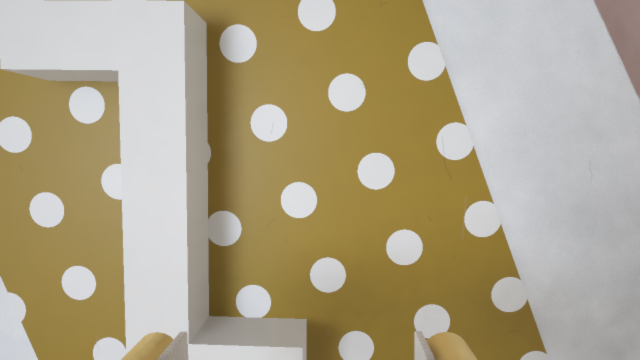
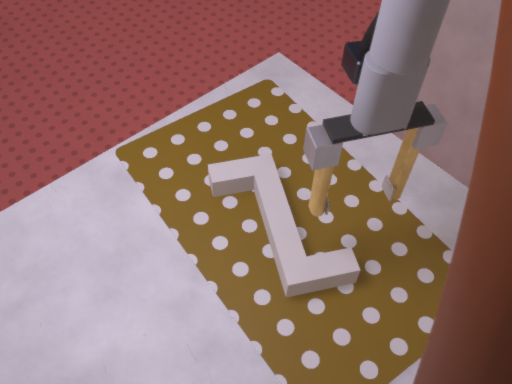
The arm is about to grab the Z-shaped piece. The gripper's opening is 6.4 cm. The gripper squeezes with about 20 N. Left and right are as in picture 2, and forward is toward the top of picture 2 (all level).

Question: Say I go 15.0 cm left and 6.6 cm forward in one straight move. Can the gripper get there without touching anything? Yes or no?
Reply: Yes
